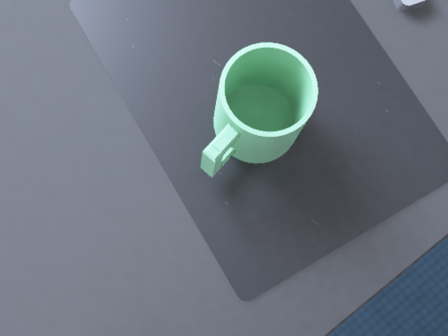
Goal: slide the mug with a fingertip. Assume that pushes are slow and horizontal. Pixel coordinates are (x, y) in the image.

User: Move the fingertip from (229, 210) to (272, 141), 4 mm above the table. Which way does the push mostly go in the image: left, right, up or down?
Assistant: up

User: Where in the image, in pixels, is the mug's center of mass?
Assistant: (255, 114)

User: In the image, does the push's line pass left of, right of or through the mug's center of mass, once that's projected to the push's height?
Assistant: Right of it

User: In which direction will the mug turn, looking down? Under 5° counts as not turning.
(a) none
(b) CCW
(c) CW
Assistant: b
